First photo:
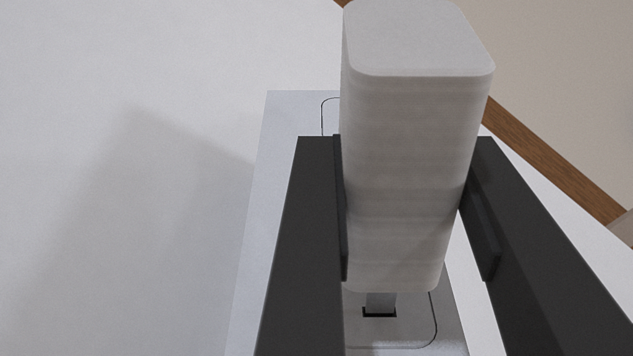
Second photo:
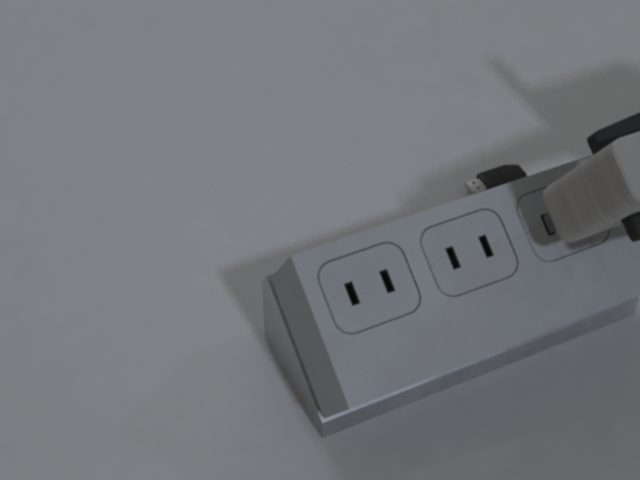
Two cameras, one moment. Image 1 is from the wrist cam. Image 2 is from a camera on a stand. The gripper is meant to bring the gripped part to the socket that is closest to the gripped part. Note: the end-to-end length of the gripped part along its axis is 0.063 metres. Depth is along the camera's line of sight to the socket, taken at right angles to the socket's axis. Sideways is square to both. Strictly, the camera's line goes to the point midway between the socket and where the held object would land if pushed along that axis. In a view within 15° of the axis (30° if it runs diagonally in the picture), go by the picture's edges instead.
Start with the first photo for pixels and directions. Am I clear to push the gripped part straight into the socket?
Yes. It's lined up and straight, so push it straight in.
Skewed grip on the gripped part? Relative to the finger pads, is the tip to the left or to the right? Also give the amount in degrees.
0°
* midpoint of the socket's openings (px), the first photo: (376, 289)
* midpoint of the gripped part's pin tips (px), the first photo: (376, 288)
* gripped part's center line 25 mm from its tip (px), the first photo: (386, 212)
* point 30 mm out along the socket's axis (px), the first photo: (388, 194)
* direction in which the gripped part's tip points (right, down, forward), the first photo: [0.00, 0.77, 0.64]
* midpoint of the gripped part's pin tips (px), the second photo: (563, 218)
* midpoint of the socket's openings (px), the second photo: (563, 218)
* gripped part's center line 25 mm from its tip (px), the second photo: (598, 197)
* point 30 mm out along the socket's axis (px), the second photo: (605, 193)
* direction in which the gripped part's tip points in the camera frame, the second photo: [-0.23, 0.25, 0.94]
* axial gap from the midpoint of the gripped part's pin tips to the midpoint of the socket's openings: 0.2 mm
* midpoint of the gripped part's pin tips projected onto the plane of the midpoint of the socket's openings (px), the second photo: (563, 219)
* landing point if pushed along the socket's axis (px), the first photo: (376, 288)
